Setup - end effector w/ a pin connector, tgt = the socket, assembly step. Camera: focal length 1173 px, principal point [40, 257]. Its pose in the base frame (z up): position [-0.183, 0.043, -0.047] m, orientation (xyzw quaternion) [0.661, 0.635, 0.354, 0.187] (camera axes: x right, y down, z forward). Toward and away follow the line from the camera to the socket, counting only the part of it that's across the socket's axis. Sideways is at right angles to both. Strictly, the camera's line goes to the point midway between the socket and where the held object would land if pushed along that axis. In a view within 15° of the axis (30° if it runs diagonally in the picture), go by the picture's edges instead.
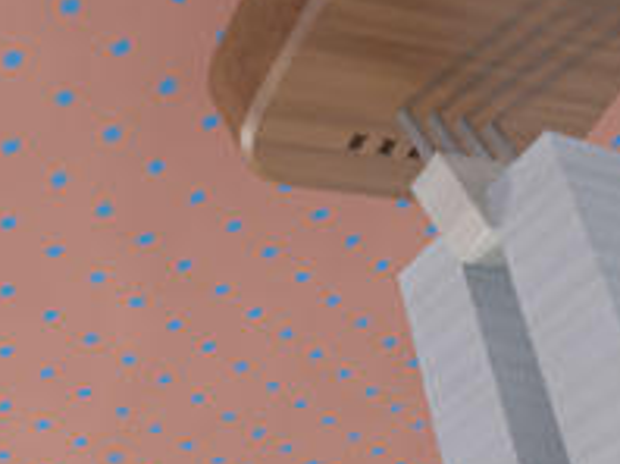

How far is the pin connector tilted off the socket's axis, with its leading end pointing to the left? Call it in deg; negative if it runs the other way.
-1.3
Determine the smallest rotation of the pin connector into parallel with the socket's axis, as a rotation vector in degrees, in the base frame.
[1, -3, 0]
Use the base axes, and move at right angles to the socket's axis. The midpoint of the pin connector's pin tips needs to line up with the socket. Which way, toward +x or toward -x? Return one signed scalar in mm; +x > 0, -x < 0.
5
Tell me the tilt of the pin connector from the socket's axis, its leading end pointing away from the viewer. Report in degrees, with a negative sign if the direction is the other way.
-2.4
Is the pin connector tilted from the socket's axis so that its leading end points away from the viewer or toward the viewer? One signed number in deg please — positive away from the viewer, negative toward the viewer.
-2.4
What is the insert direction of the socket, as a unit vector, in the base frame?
[0.00, 0.00, -1.00]
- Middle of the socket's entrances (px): [403, 149]
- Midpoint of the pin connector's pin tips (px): [447, 120]
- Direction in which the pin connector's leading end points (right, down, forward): [-0.24, -0.73, 0.64]
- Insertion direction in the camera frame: [-0.23, -0.70, 0.68]
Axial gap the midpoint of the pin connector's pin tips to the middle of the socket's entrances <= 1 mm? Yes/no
Yes
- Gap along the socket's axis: 0 mm
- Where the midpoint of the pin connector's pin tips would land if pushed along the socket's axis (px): [446, 118]
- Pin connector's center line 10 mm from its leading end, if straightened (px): [483, 168]
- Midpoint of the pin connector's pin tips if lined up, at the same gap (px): [405, 151]
